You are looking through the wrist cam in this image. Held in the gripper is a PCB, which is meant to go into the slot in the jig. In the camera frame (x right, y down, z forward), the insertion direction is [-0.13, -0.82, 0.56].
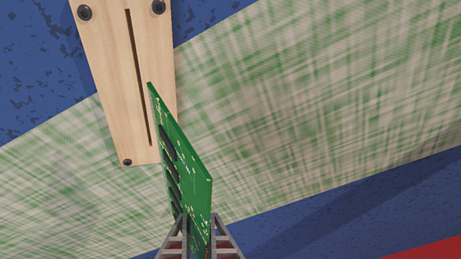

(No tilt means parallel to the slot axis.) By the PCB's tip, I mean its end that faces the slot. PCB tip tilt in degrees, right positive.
-18
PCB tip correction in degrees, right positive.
18
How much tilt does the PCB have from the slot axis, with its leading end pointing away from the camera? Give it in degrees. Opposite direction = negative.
-1
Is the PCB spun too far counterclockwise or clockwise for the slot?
Counterclockwise
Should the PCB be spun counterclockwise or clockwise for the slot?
Clockwise
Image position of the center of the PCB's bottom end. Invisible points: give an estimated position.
[162, 162]
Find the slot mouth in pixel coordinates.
[141, 93]
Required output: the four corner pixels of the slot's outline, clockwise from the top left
[125, 13], [130, 12], [152, 145], [149, 145]
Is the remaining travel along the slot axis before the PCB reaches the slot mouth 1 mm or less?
no
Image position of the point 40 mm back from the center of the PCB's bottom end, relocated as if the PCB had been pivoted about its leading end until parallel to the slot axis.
[170, 235]
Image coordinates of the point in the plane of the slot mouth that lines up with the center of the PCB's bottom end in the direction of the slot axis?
[154, 89]
